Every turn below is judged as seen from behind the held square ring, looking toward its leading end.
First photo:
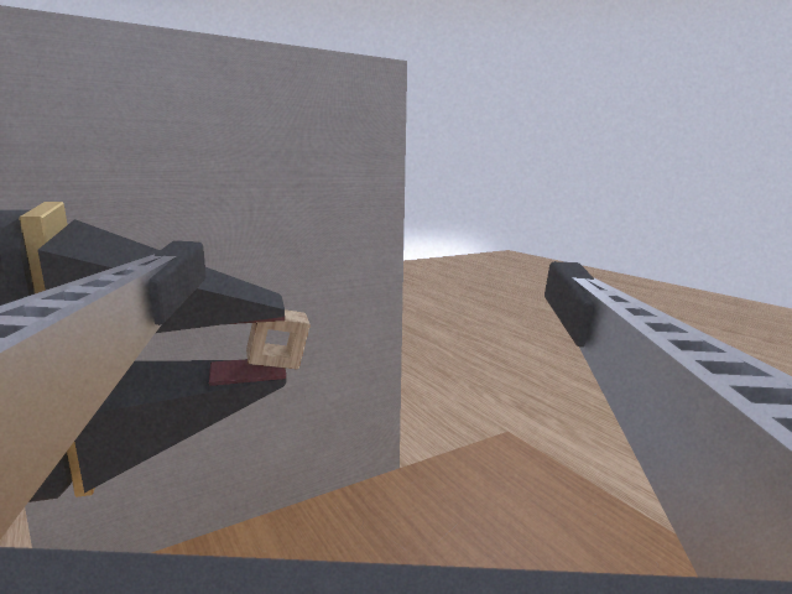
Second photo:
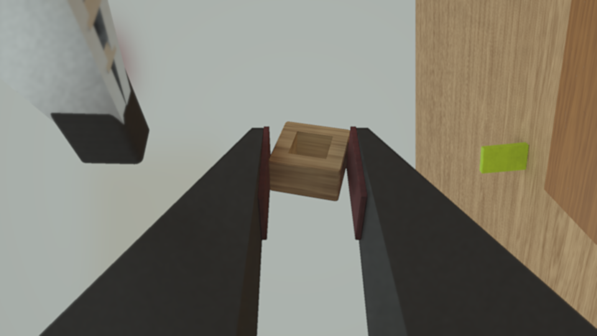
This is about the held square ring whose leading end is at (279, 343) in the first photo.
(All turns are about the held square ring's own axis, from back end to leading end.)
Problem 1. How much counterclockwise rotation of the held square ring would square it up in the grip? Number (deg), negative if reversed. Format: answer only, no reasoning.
-13.7
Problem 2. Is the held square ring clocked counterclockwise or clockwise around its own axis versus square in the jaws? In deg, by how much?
13.7° counterclockwise
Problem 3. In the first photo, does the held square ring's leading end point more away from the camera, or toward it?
toward
